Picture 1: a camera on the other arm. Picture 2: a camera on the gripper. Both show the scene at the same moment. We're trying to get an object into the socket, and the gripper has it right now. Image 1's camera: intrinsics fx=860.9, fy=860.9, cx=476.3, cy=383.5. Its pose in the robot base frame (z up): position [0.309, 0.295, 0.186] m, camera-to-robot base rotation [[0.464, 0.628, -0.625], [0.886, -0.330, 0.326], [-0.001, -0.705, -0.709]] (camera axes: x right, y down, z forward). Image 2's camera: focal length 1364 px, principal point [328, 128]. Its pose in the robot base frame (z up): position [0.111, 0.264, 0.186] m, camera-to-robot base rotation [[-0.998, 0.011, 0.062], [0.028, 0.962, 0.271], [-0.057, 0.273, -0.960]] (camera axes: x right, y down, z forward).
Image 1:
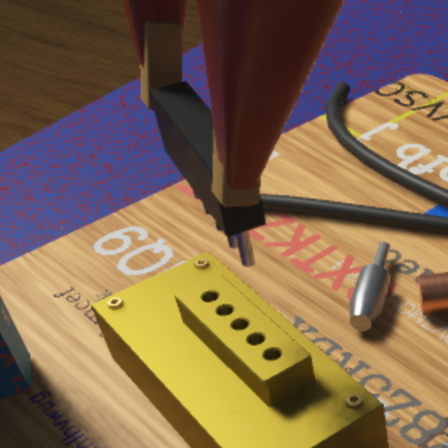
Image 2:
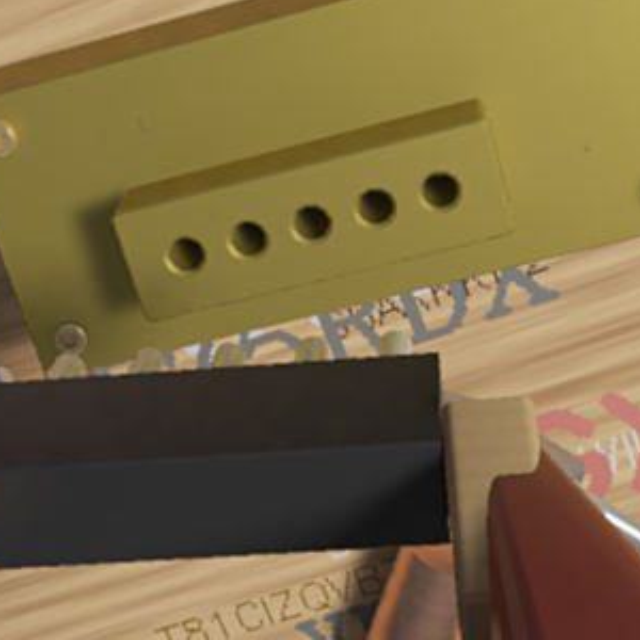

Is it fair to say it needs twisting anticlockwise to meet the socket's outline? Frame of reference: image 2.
Yes
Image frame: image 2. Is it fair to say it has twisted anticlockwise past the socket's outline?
No
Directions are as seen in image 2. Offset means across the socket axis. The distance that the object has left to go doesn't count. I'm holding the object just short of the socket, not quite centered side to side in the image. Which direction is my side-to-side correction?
Rightward.
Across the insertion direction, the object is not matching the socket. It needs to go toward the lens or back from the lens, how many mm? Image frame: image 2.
Toward the lens, 2.5 mm.
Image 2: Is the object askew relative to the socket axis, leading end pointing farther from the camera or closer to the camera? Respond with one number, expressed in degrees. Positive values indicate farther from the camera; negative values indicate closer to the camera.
-0.5
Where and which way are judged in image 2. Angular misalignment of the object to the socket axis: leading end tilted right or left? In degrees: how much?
0.6° right
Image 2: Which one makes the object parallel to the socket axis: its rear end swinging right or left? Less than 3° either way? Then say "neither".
neither
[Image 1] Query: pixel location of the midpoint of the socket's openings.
[240, 323]
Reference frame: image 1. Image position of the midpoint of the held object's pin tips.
[223, 227]
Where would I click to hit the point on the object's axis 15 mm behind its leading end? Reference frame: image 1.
[209, 172]
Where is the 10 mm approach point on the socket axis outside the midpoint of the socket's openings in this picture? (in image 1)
[232, 295]
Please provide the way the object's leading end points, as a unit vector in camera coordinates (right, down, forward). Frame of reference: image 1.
[-0.01, 0.70, 0.72]
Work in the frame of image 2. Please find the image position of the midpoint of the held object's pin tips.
[230, 356]
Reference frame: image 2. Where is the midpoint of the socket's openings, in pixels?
[311, 224]
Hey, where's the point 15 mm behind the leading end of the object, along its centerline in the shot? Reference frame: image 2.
[206, 433]
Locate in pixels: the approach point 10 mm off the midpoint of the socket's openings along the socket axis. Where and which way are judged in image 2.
[305, 254]
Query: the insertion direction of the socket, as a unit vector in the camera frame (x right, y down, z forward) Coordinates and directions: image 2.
[0.06, -0.27, 0.96]
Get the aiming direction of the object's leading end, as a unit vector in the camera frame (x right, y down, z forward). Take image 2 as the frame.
[0.07, -0.28, 0.96]
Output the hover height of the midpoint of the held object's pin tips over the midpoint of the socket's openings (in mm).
34.4
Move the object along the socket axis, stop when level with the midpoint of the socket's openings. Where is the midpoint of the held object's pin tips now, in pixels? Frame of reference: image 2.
[266, 233]
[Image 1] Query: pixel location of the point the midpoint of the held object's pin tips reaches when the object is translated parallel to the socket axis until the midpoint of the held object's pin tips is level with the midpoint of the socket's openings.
[250, 334]
